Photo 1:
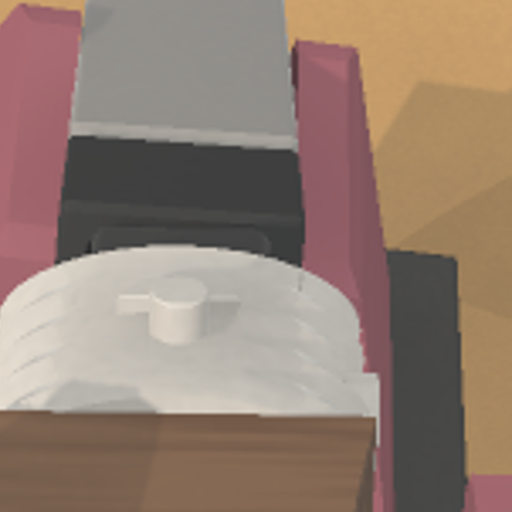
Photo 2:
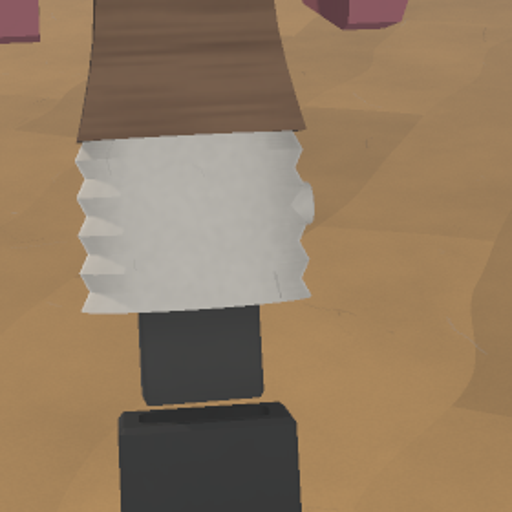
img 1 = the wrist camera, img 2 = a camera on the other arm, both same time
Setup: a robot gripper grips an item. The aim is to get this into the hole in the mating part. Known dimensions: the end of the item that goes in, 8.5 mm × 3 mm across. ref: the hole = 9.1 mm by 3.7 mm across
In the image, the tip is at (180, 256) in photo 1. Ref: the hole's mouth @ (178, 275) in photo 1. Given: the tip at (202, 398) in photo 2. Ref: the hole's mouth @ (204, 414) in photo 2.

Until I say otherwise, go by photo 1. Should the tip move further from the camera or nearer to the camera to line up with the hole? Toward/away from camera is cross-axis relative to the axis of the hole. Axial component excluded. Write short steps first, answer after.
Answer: Photo 1: tip at (180, 256), hole at (178, 275)
Photo 2: tip at (202, 398), hole at (204, 414)
Let g be the gap along the axis, d the offset away from photo 1's camera, and s the offset to the right in photo 1
s ≈ 0.1 mm
In photo 1 it looks -0.9 mm out along the axis: 0.47 g + 0.88 d = -0.9
In photo 2 it looks 1.1 mm out along the axis: 0.98 g - 0.19 d + 0.02 s = 1.1
Solving: g = 0.8 mm, d = -1.5 mm
So: Further

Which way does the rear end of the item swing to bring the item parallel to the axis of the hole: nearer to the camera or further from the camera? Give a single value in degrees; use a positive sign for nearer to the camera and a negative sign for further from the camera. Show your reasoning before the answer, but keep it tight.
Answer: If it were straight, the item would be seen about 28° from end-on
It's seen about 28° from end-on
Its rear end leans 28 - 28 = 0°
So: 0
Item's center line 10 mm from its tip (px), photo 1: (177, 367)
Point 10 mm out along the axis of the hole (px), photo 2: (197, 268)
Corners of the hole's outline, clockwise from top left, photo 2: (138, 413), (267, 405), (273, 415), (139, 424)
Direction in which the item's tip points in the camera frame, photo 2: [0.06, 0.99, -0.10]
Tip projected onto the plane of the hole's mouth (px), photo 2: (203, 410)
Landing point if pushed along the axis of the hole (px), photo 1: (180, 247)

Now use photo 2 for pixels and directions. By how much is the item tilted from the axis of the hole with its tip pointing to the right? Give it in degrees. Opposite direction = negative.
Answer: 0
